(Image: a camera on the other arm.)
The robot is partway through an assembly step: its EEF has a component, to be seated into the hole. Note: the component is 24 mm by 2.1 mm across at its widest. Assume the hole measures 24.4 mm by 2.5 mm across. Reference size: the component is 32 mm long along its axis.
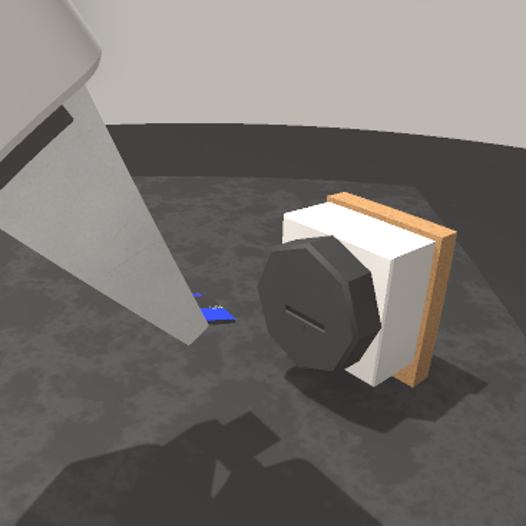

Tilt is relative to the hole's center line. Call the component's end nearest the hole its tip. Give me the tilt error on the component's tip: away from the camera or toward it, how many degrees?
Away from the camera, 7°
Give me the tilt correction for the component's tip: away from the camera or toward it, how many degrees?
Toward the camera, 7°
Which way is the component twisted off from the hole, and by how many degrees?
Clockwise, 5°
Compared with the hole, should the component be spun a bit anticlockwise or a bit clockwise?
anticlockwise
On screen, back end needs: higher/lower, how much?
Lower, 15°
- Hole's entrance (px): (304, 318)
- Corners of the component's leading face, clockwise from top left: (205, 292), (236, 318), (234, 323), (204, 296)
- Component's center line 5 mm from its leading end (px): (209, 307)
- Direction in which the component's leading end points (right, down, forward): [0.72, -0.07, 0.69]
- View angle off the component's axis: 54°
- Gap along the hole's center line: 38 mm
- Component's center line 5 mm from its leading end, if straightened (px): (209, 310)
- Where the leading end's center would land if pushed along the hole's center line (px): (285, 281)
